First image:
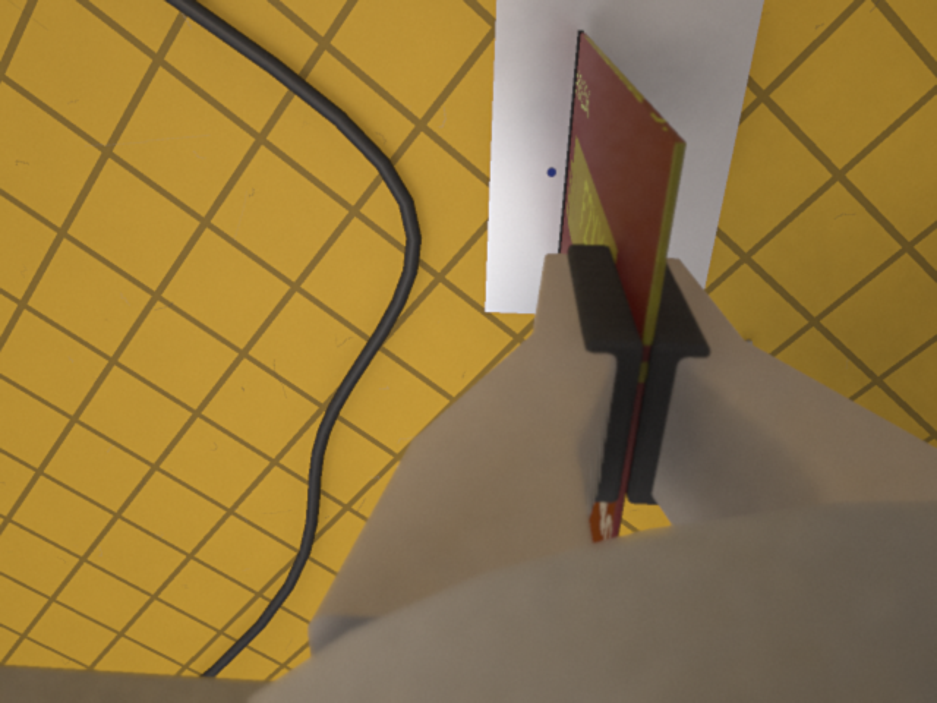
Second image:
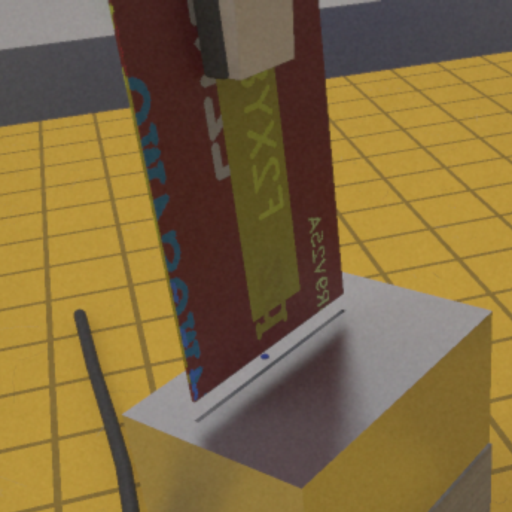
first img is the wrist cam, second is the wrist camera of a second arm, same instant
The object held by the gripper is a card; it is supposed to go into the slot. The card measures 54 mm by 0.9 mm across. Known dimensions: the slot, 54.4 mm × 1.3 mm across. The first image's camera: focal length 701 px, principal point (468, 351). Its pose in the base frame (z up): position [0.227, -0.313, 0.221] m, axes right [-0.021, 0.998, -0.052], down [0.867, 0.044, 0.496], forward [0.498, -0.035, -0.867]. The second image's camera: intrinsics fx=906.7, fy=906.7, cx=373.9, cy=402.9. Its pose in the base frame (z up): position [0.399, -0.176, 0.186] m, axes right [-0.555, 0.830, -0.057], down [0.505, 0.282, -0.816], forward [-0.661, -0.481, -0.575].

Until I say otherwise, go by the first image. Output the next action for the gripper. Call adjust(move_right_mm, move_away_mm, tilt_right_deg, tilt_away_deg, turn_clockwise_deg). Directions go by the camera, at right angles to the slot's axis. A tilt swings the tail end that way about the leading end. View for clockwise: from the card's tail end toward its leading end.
adjust(-0.1, 0.1, 0, 0, 0)
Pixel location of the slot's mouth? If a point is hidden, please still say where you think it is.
(568, 172)
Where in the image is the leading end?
(569, 178)
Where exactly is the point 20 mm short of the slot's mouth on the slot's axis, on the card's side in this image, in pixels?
(575, 202)
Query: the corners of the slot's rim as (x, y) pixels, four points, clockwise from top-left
(577, 36), (584, 36), (560, 286), (554, 286)
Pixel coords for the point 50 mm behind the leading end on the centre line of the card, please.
(595, 276)
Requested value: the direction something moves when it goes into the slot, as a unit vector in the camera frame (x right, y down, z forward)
[0.05, -0.50, 0.87]
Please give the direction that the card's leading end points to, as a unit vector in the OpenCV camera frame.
[0.05, -0.49, 0.87]
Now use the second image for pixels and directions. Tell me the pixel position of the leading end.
(274, 343)
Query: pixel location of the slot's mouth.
(276, 361)
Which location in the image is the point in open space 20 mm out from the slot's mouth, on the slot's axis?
(265, 284)
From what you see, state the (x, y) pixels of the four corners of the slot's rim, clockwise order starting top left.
(197, 418), (339, 311), (343, 312), (201, 420)
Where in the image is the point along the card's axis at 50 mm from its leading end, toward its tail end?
(244, 127)
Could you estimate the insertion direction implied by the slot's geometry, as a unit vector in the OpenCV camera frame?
[0.06, 0.82, 0.58]
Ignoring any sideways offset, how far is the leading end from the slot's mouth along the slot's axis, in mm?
5 mm
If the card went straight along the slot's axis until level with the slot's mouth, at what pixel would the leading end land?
(276, 360)
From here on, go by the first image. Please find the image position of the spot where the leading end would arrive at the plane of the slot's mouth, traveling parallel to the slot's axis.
(568, 171)
